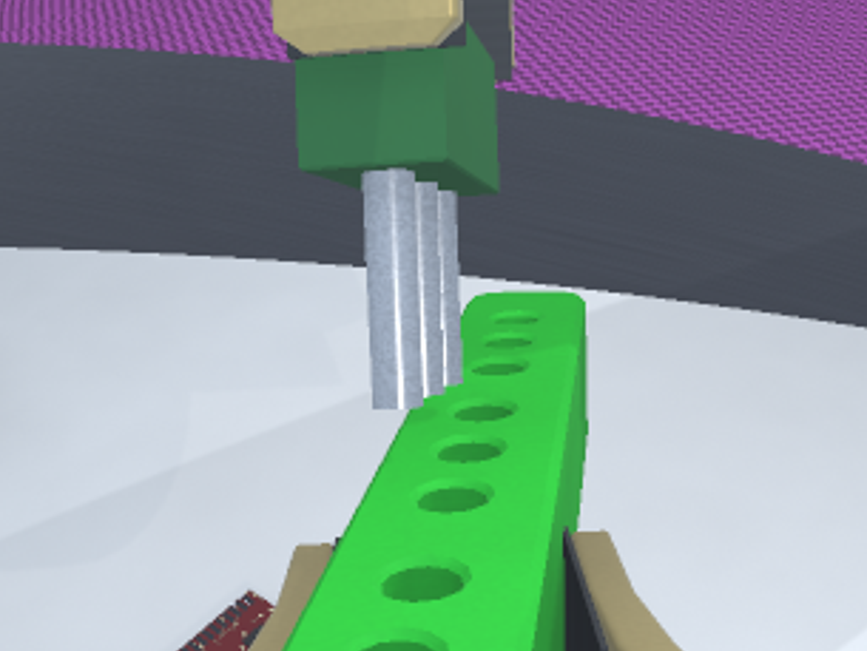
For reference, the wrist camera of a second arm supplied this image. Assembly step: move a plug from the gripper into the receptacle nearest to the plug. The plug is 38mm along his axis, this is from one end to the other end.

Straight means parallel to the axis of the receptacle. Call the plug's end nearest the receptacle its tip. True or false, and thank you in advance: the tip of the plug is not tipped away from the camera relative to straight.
True
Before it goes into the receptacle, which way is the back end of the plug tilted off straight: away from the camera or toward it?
The back end is tilted 13° away from the camera.
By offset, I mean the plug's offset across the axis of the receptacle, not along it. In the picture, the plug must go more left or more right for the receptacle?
More right
